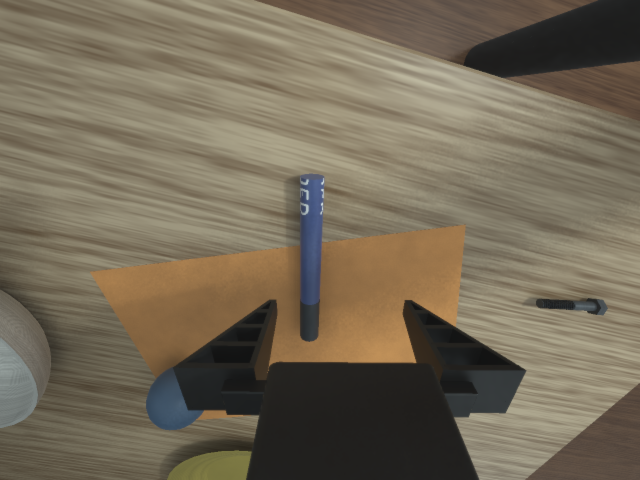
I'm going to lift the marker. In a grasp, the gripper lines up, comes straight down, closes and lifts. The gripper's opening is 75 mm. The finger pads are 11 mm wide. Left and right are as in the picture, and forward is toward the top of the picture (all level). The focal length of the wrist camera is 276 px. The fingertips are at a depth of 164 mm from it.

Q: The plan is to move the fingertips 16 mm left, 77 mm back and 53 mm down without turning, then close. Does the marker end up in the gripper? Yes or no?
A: Yes

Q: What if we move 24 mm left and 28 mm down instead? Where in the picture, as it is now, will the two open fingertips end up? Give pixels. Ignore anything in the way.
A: [248, 278] and [357, 279]

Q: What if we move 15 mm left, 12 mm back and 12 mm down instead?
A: [258, 308] and [373, 308]

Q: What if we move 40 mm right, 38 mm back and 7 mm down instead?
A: [341, 344] and [453, 345]

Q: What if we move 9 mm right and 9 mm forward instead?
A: [291, 294] and [421, 294]

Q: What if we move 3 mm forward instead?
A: [276, 302] and [404, 303]

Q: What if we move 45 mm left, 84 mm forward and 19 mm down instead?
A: [185, 155] and [328, 155]

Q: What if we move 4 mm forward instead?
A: [276, 300] and [404, 301]
